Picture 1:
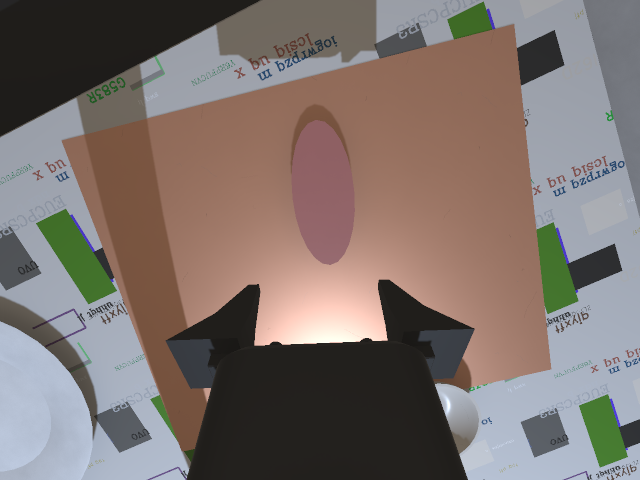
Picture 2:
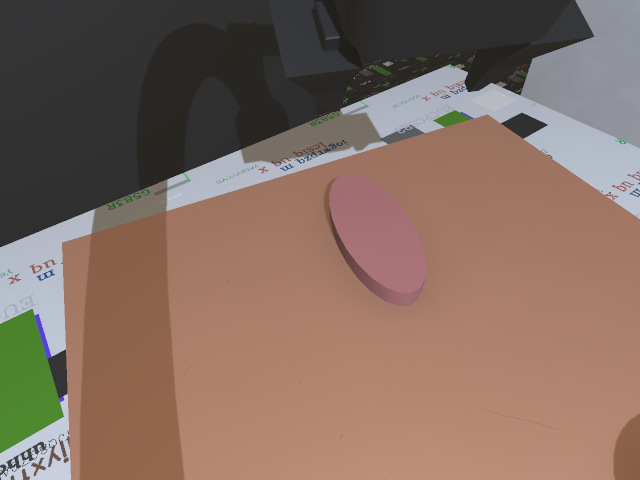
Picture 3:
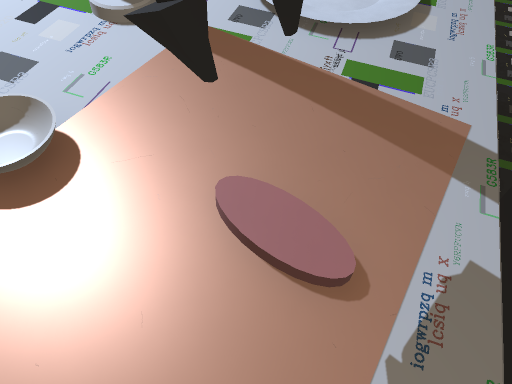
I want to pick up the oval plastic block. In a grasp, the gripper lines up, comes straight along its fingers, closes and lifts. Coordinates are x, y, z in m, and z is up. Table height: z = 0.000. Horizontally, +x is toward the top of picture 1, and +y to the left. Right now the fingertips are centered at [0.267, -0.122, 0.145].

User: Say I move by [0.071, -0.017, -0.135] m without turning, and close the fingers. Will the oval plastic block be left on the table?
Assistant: Yes
